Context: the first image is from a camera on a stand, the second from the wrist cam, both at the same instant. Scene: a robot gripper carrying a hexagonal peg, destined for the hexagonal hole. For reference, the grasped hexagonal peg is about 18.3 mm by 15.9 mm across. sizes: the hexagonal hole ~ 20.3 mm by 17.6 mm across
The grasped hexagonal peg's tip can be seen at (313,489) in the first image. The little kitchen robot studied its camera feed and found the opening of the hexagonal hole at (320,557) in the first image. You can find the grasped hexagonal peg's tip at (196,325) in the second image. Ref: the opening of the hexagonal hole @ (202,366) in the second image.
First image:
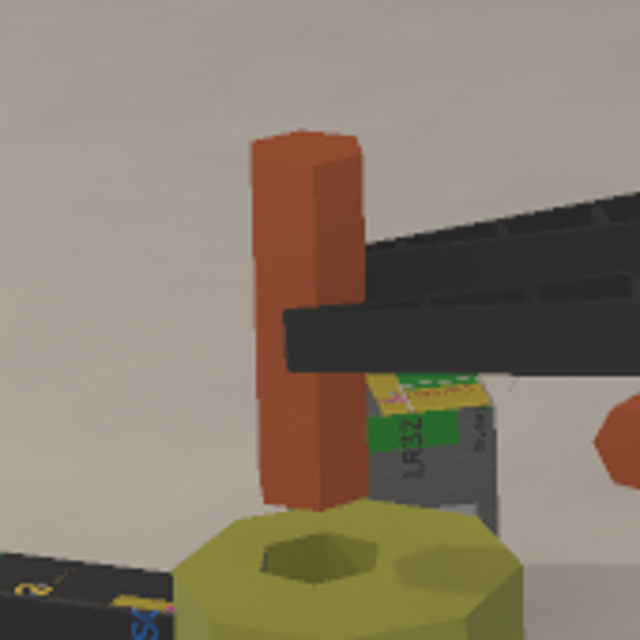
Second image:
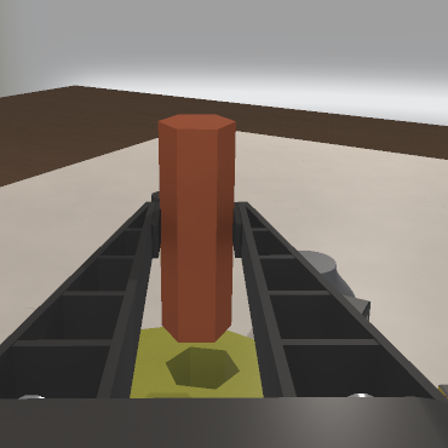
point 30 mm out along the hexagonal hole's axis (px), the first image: (312,376)
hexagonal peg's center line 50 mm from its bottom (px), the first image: (307,178)
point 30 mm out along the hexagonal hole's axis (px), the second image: (202,264)
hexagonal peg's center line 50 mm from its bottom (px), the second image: (197,141)
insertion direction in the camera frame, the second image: [-0.01, 0.96, 0.28]
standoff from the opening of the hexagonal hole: 12.2 mm
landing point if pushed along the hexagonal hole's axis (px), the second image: (196,365)
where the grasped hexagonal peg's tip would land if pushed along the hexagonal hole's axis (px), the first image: (317,562)

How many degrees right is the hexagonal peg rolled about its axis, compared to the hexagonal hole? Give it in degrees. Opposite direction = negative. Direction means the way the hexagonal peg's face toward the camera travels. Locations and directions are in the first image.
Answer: 11

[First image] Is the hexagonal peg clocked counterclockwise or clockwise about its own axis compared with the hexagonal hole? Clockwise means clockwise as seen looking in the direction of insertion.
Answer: counterclockwise

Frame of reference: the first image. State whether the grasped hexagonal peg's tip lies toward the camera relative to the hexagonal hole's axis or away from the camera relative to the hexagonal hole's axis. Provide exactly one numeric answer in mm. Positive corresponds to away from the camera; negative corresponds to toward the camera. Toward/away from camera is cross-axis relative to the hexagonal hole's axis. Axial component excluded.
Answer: -1.6

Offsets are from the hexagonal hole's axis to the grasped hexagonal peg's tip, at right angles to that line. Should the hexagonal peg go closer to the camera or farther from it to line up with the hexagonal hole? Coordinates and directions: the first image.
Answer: Farther
